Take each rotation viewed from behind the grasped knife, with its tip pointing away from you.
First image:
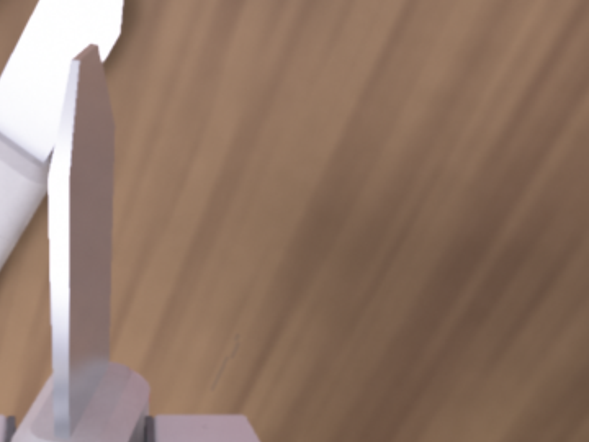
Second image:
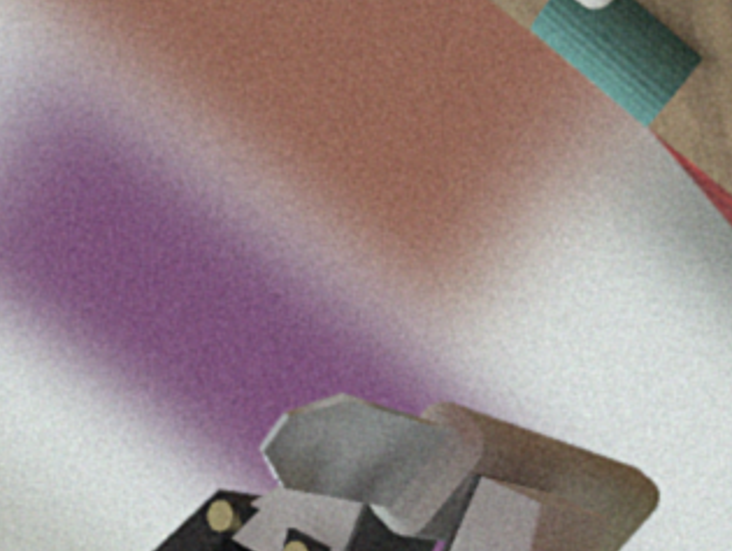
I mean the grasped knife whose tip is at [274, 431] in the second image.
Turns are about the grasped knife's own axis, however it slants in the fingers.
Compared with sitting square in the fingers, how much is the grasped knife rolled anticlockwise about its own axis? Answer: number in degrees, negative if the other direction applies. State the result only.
18

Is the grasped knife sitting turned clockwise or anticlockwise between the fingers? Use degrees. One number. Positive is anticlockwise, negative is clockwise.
18
